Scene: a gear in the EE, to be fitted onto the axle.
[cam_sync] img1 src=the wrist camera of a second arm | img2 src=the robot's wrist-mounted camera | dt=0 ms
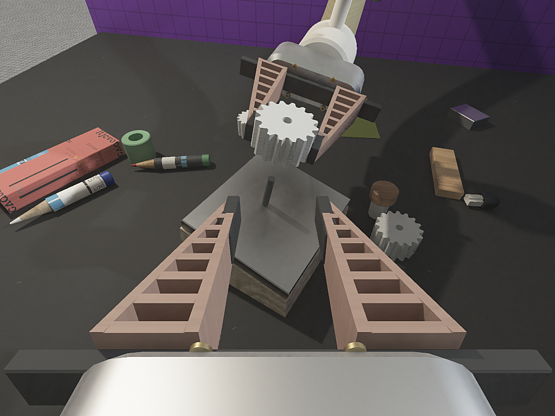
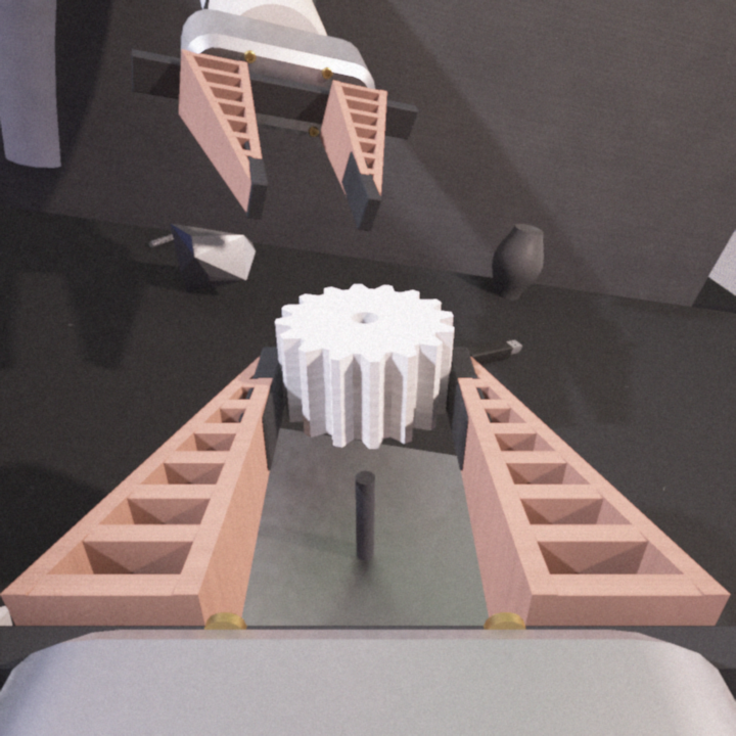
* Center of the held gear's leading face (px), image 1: (280, 146)
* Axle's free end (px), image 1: (271, 178)
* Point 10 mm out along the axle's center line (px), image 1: (273, 169)
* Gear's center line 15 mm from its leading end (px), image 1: (284, 130)
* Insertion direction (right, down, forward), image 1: [-0.19, 0.61, 0.77]
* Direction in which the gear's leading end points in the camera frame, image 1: [-0.19, 0.61, 0.77]
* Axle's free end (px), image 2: (365, 477)
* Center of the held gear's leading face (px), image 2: (365, 397)
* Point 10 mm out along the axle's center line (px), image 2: (365, 450)
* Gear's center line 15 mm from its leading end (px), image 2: (365, 347)
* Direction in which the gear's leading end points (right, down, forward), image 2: [0.00, 0.86, 0.50]
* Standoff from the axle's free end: 30.7 mm
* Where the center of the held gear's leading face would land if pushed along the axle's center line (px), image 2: (365, 485)
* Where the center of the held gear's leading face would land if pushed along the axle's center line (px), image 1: (272, 175)

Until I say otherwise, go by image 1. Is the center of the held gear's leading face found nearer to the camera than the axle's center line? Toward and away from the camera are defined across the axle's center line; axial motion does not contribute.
No

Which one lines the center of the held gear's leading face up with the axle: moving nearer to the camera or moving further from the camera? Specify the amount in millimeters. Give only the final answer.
3.4 mm nearer

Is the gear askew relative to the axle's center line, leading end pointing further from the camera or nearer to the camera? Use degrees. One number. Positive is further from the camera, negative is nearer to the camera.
0

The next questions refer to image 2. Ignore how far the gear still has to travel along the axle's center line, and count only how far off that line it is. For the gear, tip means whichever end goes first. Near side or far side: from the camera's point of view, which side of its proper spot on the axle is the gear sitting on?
Near side
